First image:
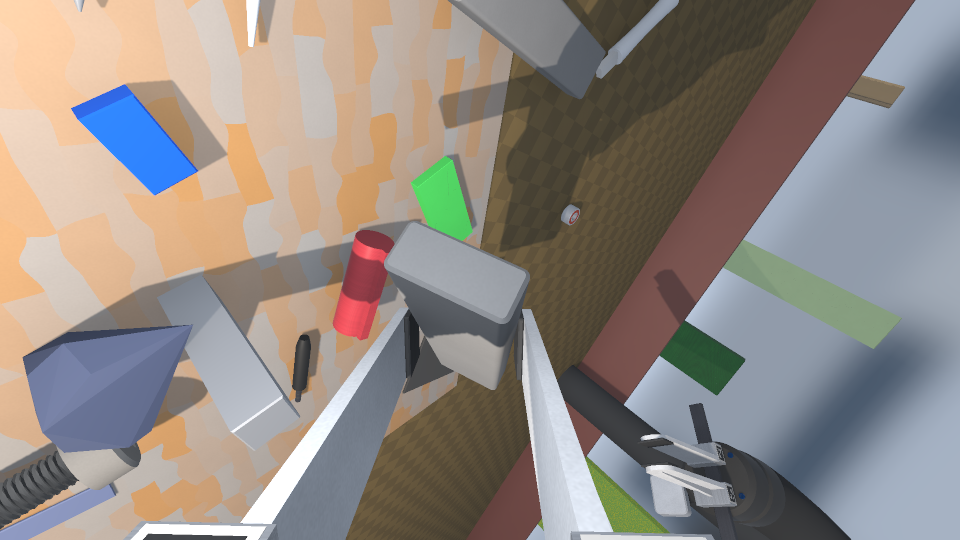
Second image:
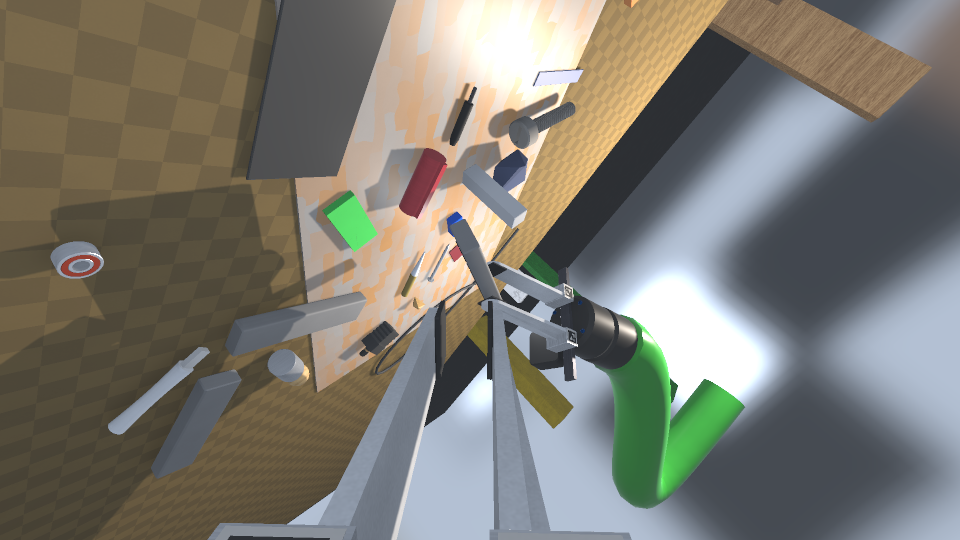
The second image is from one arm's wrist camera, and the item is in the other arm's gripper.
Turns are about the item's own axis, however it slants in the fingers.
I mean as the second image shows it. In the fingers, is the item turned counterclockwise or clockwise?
counterclockwise
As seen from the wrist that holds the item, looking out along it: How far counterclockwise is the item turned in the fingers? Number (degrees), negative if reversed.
-26
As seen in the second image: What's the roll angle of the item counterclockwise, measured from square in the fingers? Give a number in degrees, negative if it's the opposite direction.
26
